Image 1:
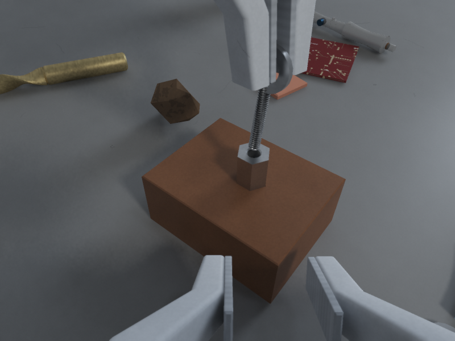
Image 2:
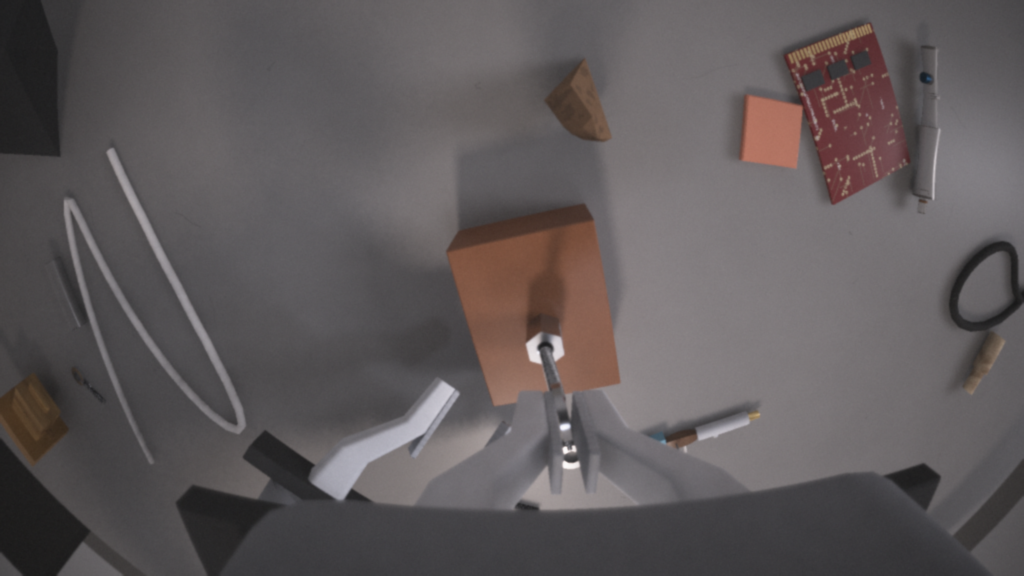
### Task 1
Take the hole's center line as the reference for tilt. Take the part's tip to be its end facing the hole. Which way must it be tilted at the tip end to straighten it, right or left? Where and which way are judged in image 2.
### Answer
right

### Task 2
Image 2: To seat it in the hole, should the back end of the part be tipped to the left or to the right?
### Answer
left

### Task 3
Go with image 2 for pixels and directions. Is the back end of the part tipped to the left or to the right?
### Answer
right
